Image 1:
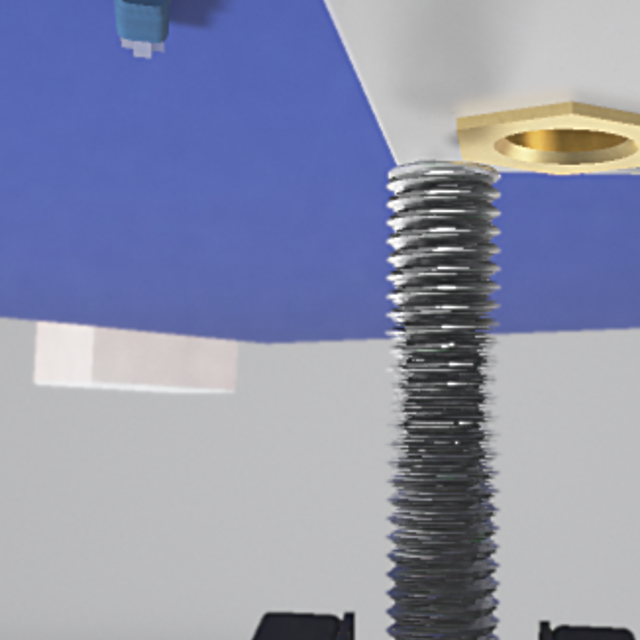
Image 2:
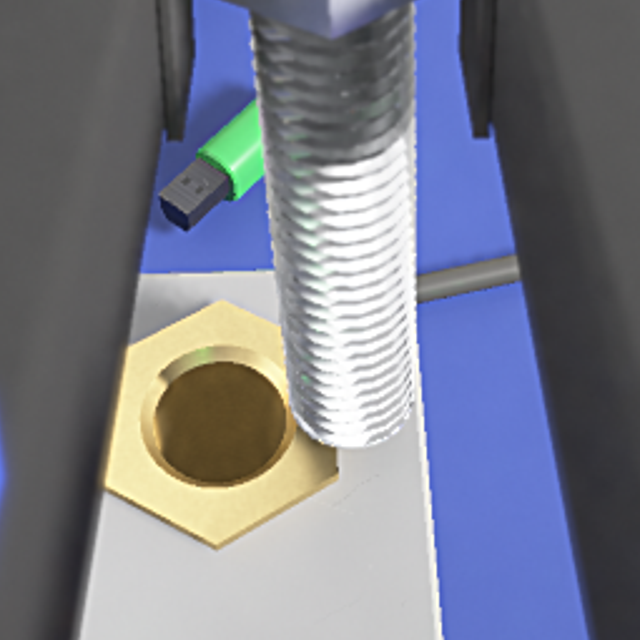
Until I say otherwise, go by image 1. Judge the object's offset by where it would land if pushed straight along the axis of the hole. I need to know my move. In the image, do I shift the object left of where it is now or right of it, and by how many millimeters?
Right of it, 16.7 mm

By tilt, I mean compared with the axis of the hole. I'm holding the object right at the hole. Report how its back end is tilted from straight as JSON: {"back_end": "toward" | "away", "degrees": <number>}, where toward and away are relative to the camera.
{"back_end": "away", "degrees": 2}

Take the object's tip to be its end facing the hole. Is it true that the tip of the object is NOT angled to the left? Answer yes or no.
no

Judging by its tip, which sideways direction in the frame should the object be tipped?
Right
